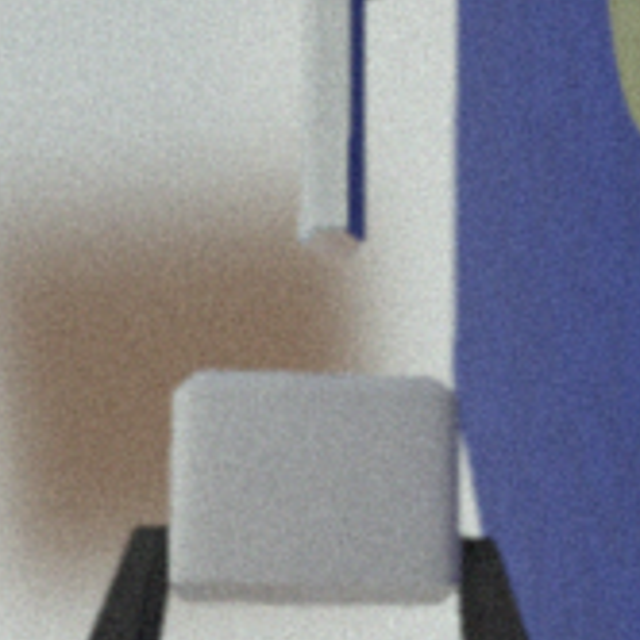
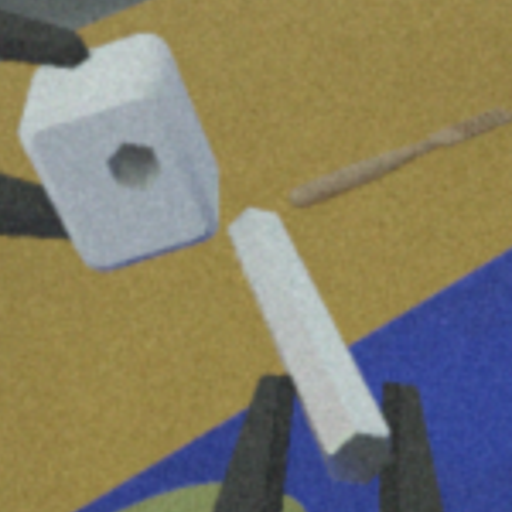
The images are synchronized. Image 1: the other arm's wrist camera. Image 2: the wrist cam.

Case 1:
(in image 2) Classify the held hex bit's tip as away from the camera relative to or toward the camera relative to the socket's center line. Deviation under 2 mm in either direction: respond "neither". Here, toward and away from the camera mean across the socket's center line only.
toward

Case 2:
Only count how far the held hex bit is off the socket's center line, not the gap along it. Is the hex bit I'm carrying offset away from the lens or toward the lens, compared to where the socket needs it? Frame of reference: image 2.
It's offset toward the lens.

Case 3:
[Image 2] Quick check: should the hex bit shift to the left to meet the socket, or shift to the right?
It should shift to the left.

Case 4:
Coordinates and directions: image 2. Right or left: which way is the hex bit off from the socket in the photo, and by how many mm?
Right, 18.8 mm

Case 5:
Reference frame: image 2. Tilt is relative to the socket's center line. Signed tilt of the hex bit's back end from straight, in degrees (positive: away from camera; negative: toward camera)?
-4°

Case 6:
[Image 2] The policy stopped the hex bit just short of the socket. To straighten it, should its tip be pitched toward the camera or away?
Its tip should be pitched toward the camera.

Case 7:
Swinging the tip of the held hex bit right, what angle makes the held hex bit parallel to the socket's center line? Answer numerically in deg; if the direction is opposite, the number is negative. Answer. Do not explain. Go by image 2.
10

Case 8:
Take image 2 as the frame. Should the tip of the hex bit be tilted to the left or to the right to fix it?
The tip should be tilted to the right.
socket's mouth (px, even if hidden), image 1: (294, 402)
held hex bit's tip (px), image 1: (332, 244)
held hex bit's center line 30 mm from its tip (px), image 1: (334, 49)
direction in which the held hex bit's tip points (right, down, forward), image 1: [0.00, 0.96, -0.29]
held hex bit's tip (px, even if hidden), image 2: (254, 232)
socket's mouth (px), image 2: (134, 166)
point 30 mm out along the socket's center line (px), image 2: (125, 256)
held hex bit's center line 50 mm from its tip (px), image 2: (337, 407)
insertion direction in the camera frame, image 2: [-0.13, -0.61, 0.78]
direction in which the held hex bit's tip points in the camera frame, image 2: [-0.30, -0.55, 0.78]
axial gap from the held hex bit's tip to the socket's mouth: 25.6 mm
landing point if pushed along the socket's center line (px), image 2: (250, 158)
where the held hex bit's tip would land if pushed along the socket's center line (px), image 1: (330, 436)
